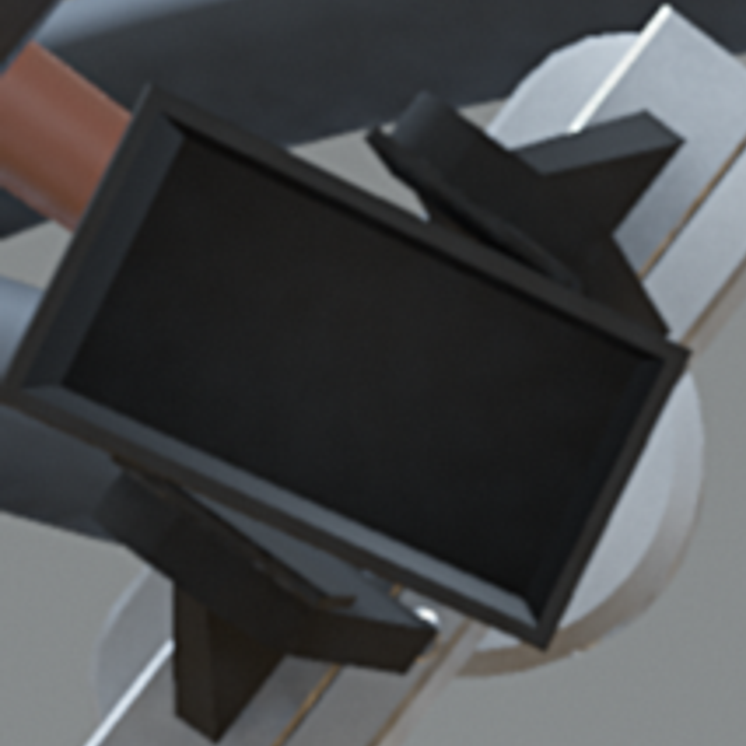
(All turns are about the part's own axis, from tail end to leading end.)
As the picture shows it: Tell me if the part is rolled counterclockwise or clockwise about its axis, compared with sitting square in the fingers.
counterclockwise
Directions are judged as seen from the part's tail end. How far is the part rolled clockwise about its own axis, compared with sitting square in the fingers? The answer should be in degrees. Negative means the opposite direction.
11
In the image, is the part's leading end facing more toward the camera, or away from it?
toward
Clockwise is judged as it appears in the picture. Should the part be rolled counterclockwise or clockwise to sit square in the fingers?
clockwise
